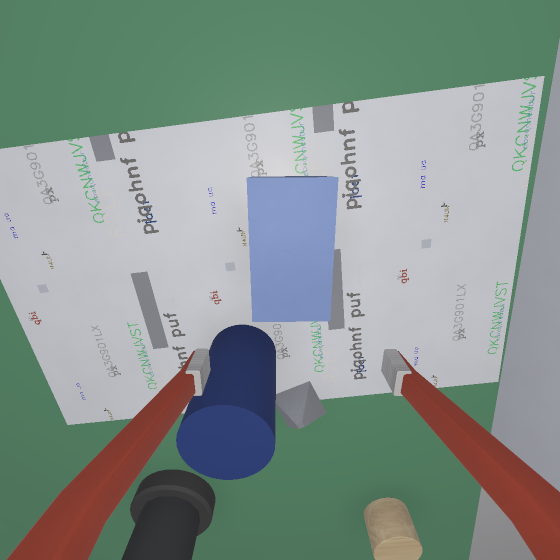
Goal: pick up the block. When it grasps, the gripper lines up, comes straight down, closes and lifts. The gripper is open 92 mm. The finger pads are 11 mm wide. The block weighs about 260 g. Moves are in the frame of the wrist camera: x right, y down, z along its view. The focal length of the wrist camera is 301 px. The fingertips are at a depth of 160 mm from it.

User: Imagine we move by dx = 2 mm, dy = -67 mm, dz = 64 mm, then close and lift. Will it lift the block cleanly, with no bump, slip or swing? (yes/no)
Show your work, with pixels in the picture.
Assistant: Open fingertips: (232, 247) and (356, 248)
Their height above the table: 24 mm
Way in: clear.
The fingers overlap it by 31 mm from their tips.
Width at the pads: 54 mm
Once gripped, the pads press on it head-on.
Weight: about 260 g
Center of mass: (290, 245), 2 mm horizontally from the middle of where it's gripped
The pads can hold that.
Answer: yes

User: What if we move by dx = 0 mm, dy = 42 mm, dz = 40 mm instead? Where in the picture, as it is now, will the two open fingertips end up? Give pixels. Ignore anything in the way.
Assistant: (223, 406) and (361, 406)

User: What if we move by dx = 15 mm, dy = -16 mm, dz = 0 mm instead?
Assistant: (237, 330) and (409, 330)

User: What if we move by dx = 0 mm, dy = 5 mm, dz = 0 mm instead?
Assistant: (209, 369) and (382, 369)

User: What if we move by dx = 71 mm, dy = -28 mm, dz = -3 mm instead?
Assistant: (344, 307) and (519, 307)
